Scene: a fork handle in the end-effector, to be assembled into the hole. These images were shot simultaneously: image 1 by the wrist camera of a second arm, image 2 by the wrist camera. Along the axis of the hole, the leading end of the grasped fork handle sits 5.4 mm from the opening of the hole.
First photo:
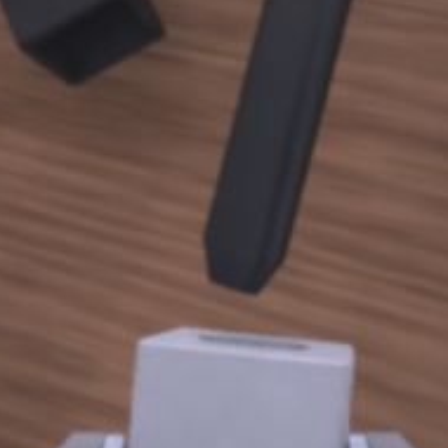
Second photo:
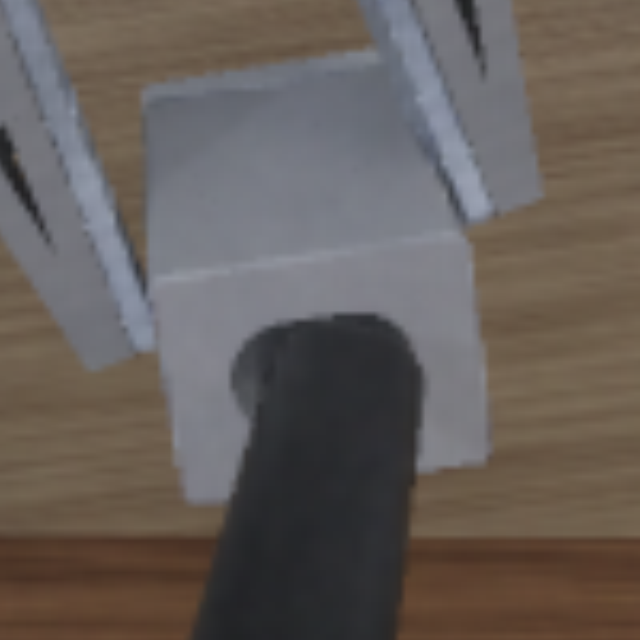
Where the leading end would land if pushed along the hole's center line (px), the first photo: [228, 344]
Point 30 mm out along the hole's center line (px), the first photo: [276, 50]
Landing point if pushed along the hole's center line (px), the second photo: [343, 312]
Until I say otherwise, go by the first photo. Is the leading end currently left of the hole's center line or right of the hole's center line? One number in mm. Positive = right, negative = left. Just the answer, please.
-2
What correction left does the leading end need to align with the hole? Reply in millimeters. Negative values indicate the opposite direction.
-2
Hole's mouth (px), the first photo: [253, 342]
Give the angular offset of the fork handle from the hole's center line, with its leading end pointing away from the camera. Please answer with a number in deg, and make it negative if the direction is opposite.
4.1
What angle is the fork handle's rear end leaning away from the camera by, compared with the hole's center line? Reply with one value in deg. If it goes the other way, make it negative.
-4.1
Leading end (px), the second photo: [352, 347]
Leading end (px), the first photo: [233, 288]
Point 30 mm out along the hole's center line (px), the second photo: [384, 637]
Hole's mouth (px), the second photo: [323, 374]
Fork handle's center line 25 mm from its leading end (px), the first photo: [297, 37]
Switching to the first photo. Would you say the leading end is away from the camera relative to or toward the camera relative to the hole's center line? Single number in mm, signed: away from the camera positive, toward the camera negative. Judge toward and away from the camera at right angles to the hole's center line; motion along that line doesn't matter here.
-4
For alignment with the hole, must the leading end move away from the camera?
Yes
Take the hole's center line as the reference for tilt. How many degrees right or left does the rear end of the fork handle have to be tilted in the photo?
9.9° left.
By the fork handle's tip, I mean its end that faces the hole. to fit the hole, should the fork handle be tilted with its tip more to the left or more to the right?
right
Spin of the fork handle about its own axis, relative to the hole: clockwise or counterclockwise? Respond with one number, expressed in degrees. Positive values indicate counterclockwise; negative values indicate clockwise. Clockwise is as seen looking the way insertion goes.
-18.6
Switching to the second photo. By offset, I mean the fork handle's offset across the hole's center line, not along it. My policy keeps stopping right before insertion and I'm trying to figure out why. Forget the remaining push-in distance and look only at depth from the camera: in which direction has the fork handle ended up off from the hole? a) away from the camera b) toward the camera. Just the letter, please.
b
